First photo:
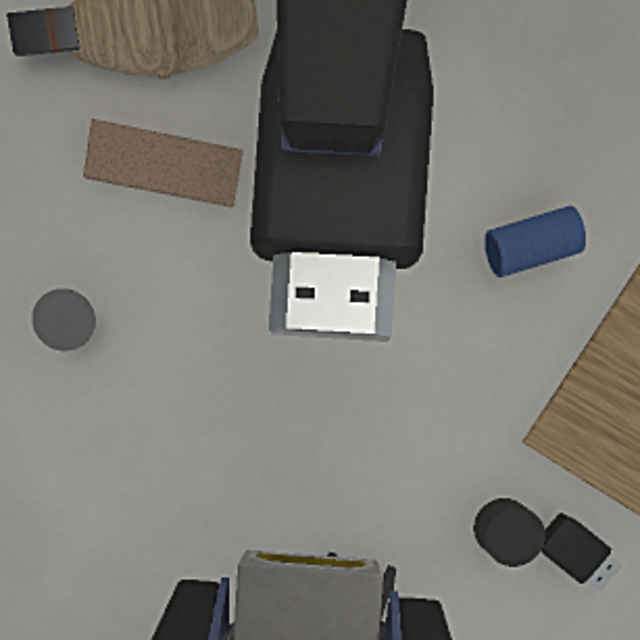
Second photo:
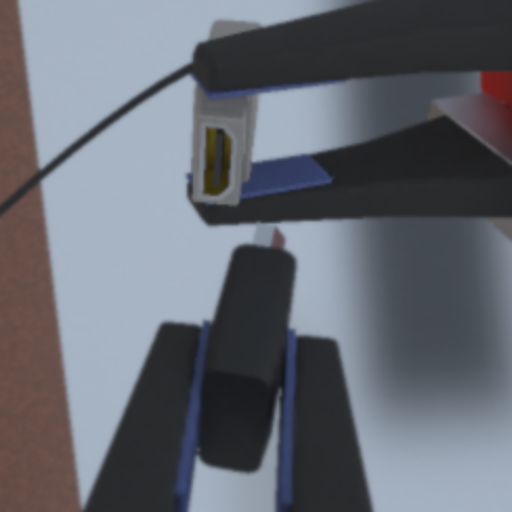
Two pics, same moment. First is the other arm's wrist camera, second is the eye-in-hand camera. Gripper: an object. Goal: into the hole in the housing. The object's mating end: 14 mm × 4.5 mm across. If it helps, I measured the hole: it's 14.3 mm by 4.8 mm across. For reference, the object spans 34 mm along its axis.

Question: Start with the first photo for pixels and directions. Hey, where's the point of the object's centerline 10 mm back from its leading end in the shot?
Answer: [335, 248]
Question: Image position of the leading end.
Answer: [329, 335]
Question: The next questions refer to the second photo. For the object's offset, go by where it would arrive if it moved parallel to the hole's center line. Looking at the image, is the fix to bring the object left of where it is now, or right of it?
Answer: The fix is to bring it left.
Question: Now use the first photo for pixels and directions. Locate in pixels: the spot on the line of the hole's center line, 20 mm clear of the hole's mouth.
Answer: [322, 406]
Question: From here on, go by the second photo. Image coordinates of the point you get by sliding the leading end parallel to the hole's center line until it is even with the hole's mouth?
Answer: [275, 167]
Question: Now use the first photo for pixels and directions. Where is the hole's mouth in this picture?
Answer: [311, 561]
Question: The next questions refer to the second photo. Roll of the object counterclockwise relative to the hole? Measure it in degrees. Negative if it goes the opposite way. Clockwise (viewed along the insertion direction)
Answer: 0
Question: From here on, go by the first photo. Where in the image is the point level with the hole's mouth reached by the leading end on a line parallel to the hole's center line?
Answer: [311, 580]
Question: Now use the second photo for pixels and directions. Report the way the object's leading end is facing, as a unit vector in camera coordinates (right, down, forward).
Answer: [0.18, -0.54, 0.82]
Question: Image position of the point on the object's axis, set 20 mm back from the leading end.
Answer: [249, 349]
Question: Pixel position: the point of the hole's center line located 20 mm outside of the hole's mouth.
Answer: [206, 224]
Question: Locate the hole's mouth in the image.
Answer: [217, 162]
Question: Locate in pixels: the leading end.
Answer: [268, 261]
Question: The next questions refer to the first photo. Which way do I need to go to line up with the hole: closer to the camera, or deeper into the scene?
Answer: Deeper into the scene.
